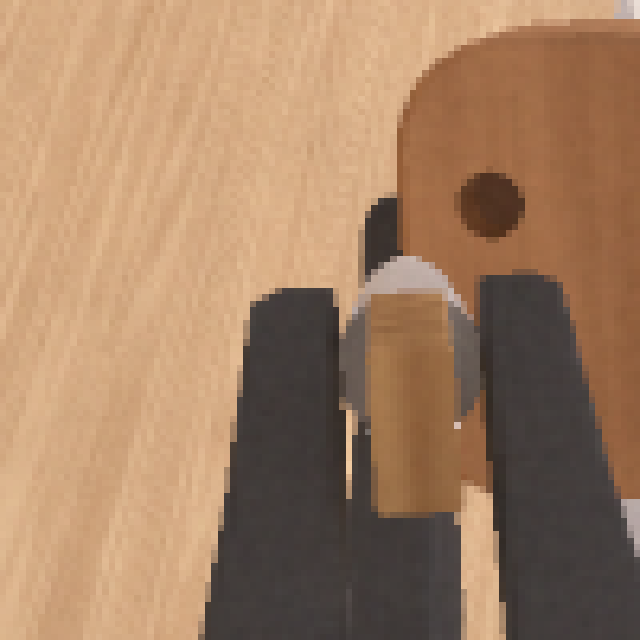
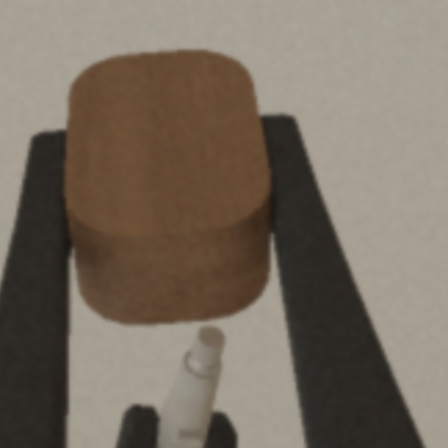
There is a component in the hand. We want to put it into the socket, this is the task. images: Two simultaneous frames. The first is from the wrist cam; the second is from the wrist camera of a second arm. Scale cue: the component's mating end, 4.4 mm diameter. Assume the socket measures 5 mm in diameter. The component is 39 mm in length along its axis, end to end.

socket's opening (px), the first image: (490,205)
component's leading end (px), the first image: (405,290)
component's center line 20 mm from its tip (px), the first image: (410,354)
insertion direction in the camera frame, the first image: [0.21, -0.05, 0.98]
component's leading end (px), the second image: (211,336)
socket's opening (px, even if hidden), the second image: (206,196)
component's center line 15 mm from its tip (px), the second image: (189,403)
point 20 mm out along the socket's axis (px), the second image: (210,297)
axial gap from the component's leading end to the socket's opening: 26 mm
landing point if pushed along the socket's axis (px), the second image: (205,206)
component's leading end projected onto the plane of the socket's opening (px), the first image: (495,230)
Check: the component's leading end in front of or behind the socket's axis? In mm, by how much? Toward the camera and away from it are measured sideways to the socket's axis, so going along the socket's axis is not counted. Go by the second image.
2 mm in front
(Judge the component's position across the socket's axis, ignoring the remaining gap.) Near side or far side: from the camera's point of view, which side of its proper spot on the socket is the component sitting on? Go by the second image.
Near side
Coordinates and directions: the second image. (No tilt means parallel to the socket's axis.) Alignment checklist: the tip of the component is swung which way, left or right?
right
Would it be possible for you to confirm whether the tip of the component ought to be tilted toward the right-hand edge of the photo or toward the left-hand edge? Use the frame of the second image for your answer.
It ought to be tilted toward the left-hand edge.
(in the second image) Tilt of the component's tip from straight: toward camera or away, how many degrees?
Away, 2°
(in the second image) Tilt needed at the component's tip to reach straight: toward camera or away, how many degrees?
Toward, 2°
